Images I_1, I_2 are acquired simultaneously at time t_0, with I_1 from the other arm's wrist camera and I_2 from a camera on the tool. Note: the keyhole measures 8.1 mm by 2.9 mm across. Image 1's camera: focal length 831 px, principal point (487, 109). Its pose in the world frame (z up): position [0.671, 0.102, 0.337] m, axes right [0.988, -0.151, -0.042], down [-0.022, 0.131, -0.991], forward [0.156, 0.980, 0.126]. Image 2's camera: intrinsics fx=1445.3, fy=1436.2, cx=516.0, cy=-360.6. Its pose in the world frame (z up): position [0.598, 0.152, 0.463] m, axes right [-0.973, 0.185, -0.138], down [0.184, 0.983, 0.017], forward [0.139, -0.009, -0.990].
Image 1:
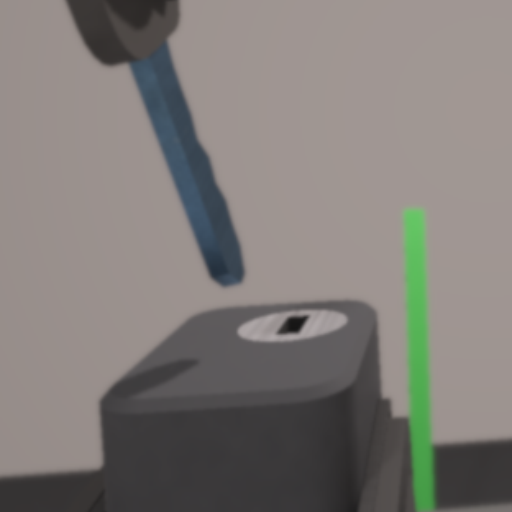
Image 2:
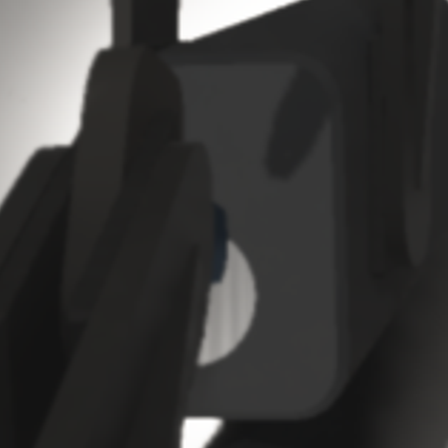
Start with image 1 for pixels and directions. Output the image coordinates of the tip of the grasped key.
(234, 280)
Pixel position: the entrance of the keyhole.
(293, 325)
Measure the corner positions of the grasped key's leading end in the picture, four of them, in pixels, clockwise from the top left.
(227, 277), (245, 273), (241, 283), (223, 287)
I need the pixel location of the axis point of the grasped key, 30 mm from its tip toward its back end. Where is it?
(144, 38)
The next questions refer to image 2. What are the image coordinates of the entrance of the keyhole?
(191, 295)
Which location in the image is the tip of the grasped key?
(216, 254)
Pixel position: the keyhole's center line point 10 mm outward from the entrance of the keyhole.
(153, 328)
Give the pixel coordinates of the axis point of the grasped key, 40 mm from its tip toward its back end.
(127, 206)
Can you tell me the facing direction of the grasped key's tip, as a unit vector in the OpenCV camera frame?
[-0.03, 0.46, 0.89]
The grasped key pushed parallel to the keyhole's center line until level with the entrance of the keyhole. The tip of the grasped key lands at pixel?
(240, 234)
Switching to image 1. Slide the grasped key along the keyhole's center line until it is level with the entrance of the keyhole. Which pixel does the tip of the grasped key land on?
(238, 342)
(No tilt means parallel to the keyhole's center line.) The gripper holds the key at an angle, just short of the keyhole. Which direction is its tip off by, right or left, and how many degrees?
Right, 13.6 degrees
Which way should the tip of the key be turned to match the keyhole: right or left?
Left
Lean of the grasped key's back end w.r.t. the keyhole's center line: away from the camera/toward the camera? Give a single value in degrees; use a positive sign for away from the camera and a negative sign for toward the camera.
-16.8
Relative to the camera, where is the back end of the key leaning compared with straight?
Toward the camera
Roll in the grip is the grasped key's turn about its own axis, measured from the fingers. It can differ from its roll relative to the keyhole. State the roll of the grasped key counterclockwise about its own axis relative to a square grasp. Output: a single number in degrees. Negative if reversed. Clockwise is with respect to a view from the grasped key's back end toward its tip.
-0.1
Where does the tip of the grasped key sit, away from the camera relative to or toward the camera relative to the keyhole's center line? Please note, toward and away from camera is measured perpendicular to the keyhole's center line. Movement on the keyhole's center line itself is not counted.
Toward
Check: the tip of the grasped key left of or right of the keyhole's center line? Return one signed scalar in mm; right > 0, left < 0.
-6.5
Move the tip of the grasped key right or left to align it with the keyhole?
Right
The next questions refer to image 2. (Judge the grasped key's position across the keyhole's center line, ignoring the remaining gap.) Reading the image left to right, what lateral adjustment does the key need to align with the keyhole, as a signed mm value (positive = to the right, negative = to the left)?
-5.0 mm
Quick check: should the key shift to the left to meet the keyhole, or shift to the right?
It should shift to the left.
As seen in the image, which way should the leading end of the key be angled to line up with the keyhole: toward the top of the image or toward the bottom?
top
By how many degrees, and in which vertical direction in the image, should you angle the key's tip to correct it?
19.6° up
